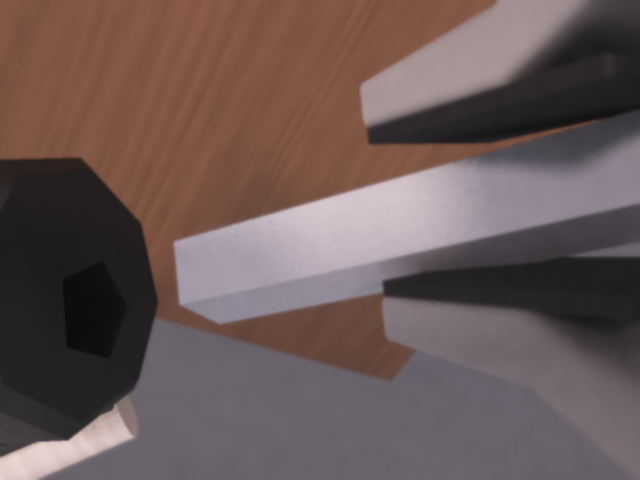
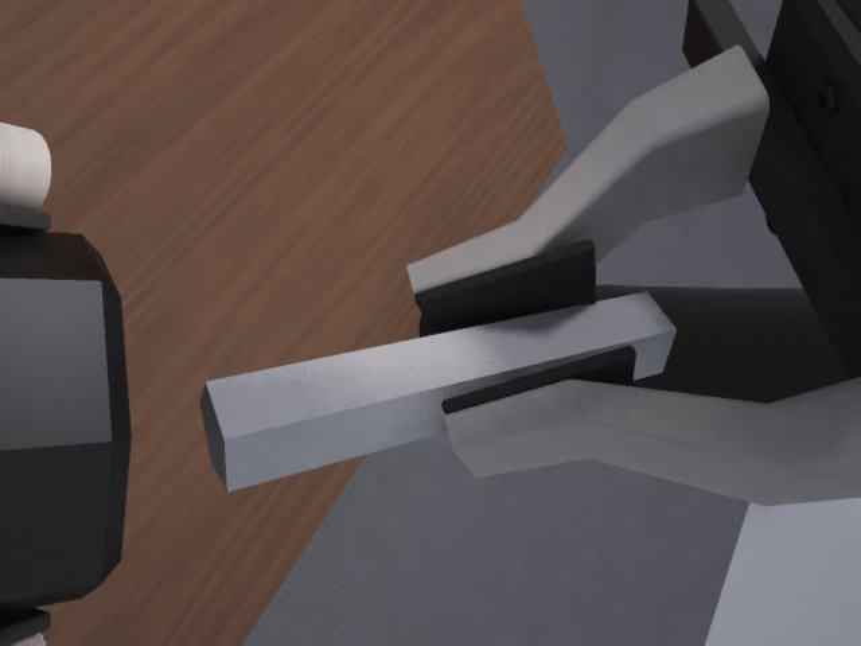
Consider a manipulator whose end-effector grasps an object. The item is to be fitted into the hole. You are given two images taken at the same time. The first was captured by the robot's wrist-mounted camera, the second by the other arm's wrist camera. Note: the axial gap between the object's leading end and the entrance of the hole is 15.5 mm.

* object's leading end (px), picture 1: (204, 275)
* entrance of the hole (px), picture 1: (95, 310)
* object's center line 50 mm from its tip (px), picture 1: (532, 196)
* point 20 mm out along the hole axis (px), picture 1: (213, 297)
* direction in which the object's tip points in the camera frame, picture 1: [-0.89, 0.22, 0.40]
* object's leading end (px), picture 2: (213, 436)
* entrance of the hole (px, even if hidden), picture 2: (101, 447)
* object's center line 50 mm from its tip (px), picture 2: (508, 365)
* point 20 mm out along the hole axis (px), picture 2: (262, 433)
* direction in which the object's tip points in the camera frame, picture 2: [-0.88, 0.17, -0.45]
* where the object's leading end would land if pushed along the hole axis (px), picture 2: (92, 446)
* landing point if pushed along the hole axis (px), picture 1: (120, 286)
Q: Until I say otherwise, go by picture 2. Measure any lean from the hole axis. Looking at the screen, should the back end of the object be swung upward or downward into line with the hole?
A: downward
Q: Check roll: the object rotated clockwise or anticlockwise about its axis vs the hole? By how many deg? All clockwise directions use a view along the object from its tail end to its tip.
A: clockwise, 5°
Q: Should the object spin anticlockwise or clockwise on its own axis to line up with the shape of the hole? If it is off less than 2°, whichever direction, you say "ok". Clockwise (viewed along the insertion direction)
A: anticlockwise
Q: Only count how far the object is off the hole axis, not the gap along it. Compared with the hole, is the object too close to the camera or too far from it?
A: Too far
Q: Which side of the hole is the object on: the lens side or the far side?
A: the far side
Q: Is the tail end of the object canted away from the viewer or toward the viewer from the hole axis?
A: toward
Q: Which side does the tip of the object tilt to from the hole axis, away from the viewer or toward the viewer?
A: away
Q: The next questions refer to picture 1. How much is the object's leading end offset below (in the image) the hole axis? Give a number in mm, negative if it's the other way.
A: -3
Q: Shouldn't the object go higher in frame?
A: No
